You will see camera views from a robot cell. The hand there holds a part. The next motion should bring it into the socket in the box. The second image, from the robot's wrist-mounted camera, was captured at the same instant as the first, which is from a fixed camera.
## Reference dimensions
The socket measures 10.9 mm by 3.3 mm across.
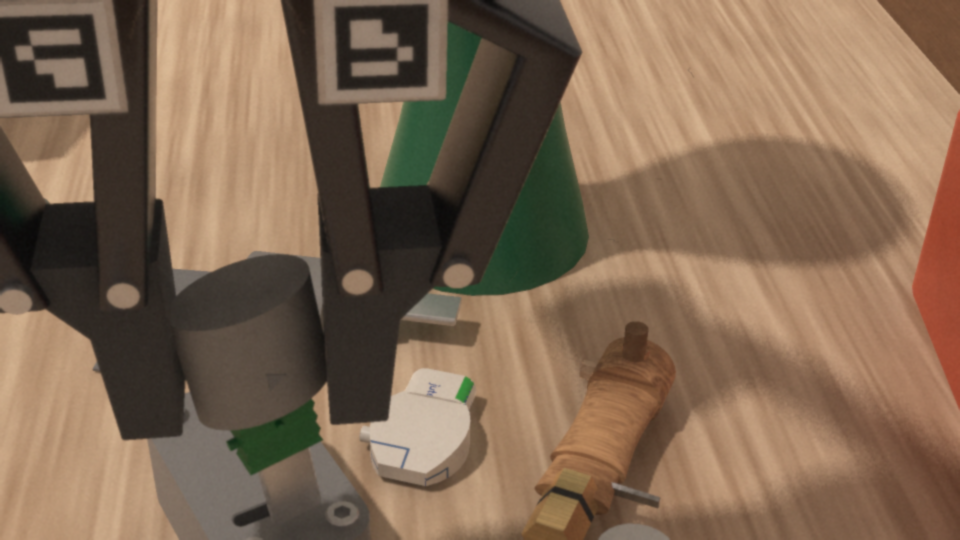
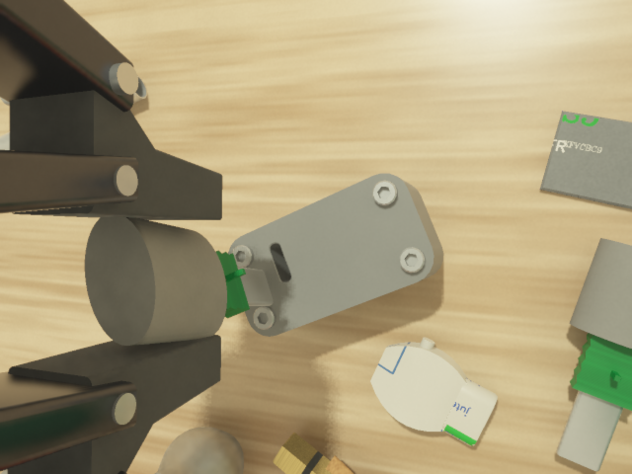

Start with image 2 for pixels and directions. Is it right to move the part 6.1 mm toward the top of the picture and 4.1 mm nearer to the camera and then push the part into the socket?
Not yet. Swing the part's tail end 7 degrees toward the bottom of the picture and 2 degrees nearer to the camera, pivoting on its tip. Then make that move, and guide it straight in.
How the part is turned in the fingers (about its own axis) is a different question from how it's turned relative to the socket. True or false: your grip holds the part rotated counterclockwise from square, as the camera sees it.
True
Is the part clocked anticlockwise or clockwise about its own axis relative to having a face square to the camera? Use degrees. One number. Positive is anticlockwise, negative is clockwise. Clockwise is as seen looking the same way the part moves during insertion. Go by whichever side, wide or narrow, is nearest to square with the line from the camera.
24
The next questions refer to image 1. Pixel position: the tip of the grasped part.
(297, 510)
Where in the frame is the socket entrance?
(261, 511)
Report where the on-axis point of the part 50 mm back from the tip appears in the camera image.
(242, 307)
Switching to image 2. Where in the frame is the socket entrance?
(279, 262)
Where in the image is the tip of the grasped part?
(265, 287)
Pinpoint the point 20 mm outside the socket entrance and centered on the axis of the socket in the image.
(245, 265)
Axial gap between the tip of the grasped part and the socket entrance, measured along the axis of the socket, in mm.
2.5 mm
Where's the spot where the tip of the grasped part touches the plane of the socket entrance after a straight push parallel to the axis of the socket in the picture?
(269, 287)
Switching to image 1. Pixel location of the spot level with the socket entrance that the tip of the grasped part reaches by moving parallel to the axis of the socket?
(297, 520)
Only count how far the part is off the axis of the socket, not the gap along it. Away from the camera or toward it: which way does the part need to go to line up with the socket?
away
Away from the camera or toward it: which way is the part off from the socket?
toward
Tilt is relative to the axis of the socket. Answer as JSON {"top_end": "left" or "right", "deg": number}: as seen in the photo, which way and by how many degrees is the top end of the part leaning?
{"top_end": "left", "deg": 7}
